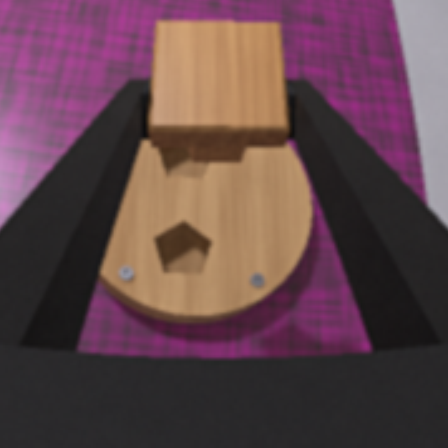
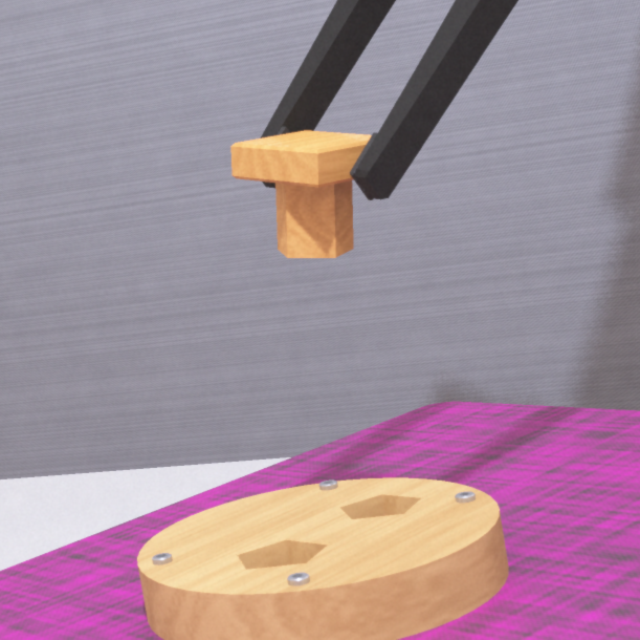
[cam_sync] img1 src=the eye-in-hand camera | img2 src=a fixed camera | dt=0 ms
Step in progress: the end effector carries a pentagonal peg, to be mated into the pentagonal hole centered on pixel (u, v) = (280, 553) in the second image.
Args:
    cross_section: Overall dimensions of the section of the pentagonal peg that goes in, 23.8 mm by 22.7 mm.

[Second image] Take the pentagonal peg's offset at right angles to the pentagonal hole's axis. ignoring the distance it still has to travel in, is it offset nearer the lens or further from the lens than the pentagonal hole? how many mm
further from the lens, 27 mm

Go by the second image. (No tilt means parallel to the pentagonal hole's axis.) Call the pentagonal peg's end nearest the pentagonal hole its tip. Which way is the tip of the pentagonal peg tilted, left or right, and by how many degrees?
Left, 8 degrees

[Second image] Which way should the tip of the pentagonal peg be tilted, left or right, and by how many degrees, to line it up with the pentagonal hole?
Right, 8 degrees

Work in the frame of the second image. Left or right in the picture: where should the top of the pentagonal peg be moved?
Left

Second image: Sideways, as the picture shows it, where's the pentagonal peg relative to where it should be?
Too far right

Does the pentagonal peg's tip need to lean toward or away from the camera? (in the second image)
It needs to lean toward the camera.
